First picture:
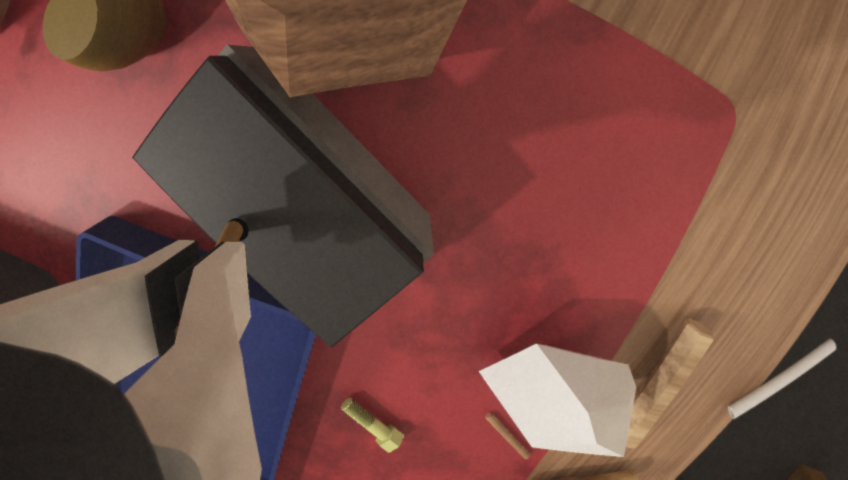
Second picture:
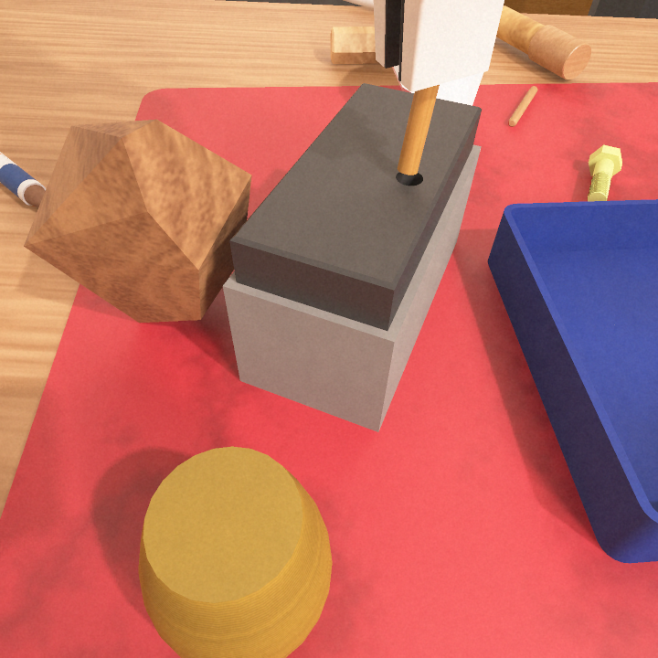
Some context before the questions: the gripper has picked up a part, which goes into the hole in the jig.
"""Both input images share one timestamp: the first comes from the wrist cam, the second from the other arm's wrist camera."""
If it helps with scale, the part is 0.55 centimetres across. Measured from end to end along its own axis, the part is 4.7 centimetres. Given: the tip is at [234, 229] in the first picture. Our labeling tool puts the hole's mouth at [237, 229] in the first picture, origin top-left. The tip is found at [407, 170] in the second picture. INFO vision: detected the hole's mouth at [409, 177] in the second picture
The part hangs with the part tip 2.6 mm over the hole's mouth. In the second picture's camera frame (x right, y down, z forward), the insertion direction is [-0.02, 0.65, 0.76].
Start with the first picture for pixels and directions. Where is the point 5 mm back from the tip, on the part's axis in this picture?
[230, 237]

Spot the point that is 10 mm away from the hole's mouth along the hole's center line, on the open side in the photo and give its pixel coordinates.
[225, 241]

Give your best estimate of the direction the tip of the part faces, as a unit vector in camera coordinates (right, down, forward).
[-0.10, -0.51, 0.85]

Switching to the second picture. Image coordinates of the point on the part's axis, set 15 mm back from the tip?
[420, 113]

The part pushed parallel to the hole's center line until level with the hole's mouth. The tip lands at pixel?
[406, 178]

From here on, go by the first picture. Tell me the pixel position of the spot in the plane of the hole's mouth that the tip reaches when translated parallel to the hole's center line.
[237, 226]

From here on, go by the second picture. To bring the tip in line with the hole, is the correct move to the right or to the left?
Right

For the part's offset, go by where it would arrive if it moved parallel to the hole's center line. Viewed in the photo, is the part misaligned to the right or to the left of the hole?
Left

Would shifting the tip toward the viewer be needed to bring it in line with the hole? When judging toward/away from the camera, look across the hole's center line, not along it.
No

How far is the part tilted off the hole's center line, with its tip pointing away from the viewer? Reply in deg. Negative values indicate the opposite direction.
-9

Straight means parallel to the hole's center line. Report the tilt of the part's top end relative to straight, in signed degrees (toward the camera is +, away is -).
-9°
